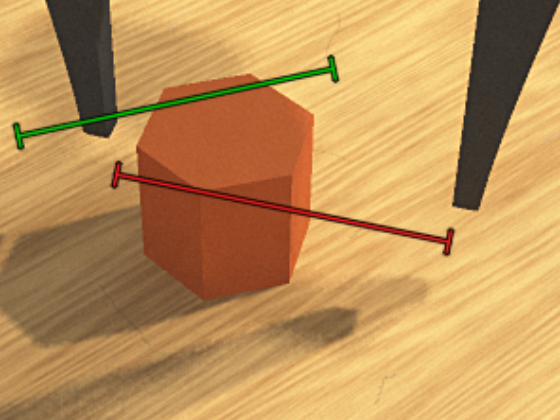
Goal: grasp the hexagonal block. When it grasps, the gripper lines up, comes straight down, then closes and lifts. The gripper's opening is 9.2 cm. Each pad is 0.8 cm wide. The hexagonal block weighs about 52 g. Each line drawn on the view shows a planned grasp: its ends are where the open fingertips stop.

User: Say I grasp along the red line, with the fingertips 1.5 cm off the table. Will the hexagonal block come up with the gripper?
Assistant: Yes.
